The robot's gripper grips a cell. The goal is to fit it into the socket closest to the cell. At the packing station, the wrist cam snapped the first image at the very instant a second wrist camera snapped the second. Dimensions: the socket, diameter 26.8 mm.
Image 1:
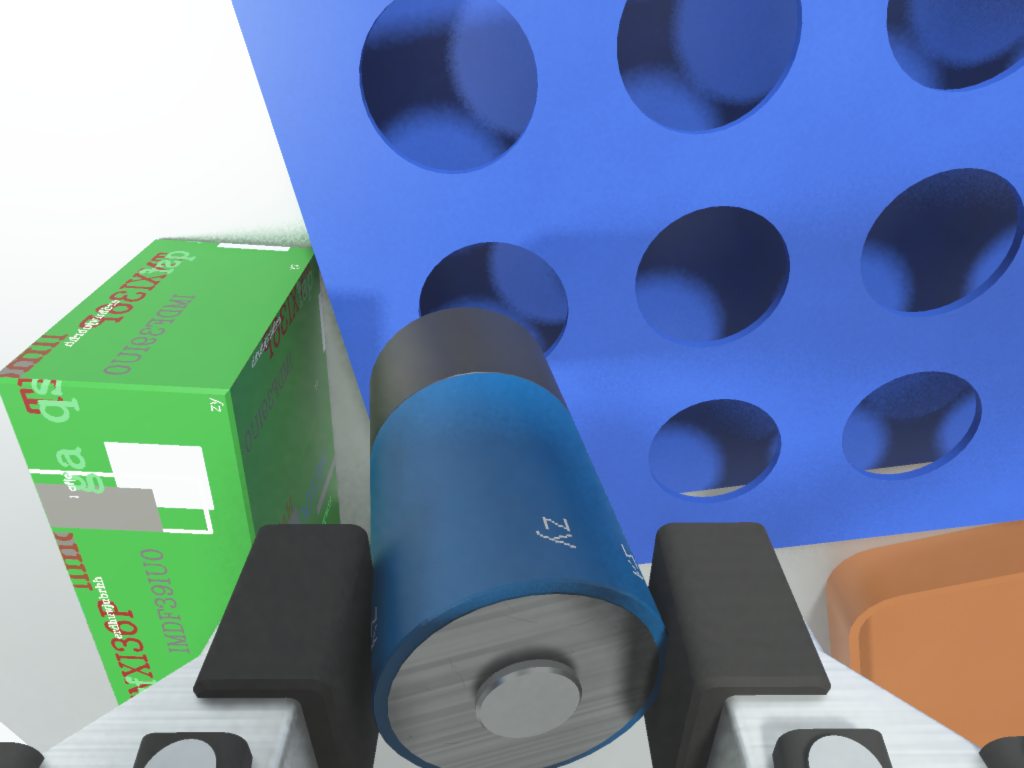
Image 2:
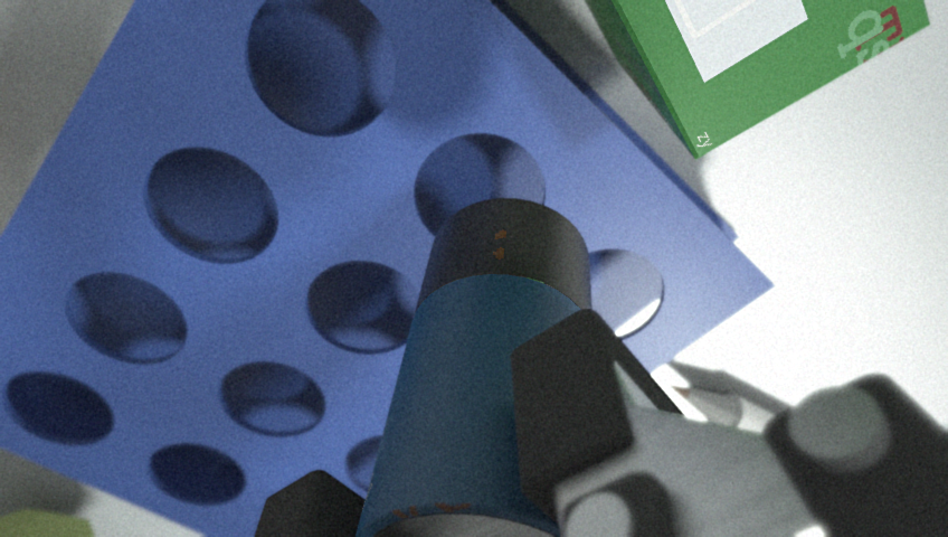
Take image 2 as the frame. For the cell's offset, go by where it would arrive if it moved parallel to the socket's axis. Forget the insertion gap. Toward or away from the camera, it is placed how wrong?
Too much toward the camera
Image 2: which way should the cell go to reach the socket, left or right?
left
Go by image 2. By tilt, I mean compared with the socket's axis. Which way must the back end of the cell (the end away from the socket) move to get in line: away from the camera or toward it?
Toward it
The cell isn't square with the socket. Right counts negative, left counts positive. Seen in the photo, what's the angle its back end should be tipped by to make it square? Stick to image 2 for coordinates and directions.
-7.7°
